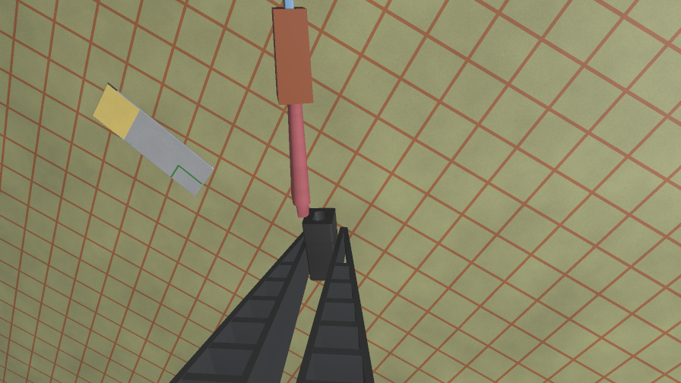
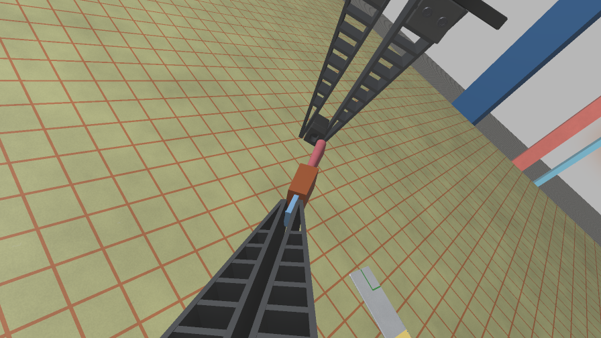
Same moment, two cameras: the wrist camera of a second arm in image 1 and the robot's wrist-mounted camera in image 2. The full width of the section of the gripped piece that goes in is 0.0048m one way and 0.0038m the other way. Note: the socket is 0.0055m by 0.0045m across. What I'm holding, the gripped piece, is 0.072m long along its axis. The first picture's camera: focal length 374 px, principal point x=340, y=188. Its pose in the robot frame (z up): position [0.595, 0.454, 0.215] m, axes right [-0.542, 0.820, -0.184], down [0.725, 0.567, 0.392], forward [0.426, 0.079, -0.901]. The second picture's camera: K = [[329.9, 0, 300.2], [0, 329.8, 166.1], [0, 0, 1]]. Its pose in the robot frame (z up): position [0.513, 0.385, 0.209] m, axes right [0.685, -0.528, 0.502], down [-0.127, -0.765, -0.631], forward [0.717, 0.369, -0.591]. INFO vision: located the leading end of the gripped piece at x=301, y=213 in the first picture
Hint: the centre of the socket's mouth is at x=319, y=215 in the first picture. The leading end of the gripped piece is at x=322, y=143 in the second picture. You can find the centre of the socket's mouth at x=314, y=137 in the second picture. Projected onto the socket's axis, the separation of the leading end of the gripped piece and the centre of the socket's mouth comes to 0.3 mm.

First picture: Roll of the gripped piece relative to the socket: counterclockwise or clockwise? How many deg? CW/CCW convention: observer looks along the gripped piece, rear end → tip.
Can't tell exactly from this view: probably between 4° counterclockwise and 33° counterclockwise. I'd look again from closer, or from another side.
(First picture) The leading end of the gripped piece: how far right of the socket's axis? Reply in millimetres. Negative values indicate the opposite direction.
-5.4
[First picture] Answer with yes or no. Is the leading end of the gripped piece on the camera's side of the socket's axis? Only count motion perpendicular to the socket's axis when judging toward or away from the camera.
no
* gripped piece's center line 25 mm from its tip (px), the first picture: x=297, y=141
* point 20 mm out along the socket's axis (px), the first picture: x=312, y=158
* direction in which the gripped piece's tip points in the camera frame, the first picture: [0.00, 0.88, 0.48]
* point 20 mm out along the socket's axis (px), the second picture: x=308, y=153
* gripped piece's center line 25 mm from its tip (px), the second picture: x=313, y=163
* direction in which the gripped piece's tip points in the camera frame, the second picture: [0.24, -0.46, 0.85]
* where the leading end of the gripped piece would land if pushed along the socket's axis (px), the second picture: x=322, y=143
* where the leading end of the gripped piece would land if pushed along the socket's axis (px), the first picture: x=301, y=214
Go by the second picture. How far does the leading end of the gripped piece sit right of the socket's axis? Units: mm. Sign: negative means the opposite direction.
5.5
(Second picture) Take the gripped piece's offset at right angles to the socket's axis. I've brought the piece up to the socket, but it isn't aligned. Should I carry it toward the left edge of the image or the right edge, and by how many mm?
The left edge, 5.5 mm
